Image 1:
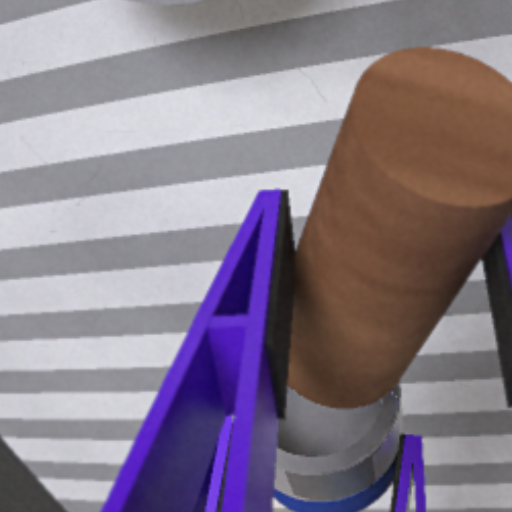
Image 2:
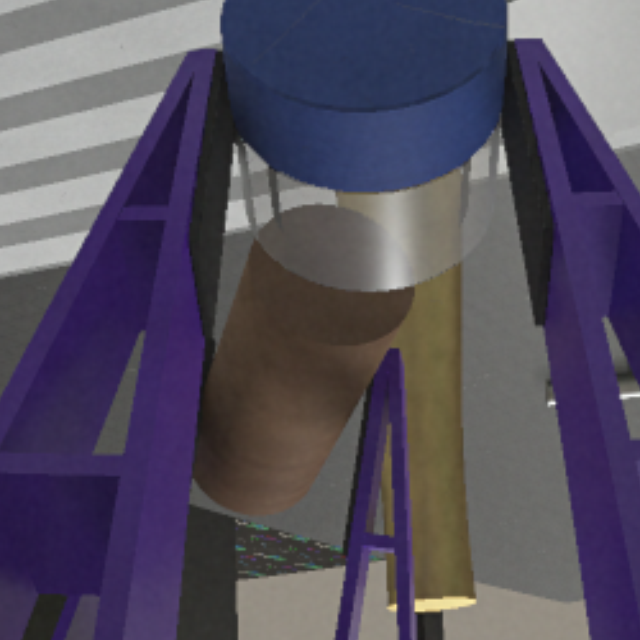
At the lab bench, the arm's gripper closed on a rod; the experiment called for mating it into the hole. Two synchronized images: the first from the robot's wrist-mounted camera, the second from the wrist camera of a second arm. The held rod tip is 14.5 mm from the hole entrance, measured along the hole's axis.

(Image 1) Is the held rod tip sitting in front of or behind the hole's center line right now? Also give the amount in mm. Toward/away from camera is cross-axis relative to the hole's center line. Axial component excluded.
0.0 mm
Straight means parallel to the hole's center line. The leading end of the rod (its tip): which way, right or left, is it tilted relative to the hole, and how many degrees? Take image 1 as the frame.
Left, 17°
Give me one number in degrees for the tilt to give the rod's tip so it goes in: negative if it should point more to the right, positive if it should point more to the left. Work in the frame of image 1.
-17°
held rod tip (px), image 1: [338, 343]
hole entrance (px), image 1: [314, 392]
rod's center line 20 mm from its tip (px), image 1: [376, 267]
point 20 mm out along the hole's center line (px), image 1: [299, 331]
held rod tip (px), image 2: [332, 272]
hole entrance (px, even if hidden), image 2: [370, 194]
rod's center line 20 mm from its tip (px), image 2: [293, 361]
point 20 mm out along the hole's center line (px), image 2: [373, 312]
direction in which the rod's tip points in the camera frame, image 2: [0.24, -0.67, -0.70]
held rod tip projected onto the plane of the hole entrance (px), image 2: [326, 183]
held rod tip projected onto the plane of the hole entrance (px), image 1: [345, 386]
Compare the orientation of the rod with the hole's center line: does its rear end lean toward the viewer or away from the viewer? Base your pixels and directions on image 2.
away
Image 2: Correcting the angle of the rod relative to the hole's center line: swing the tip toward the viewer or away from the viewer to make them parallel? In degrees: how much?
4° away
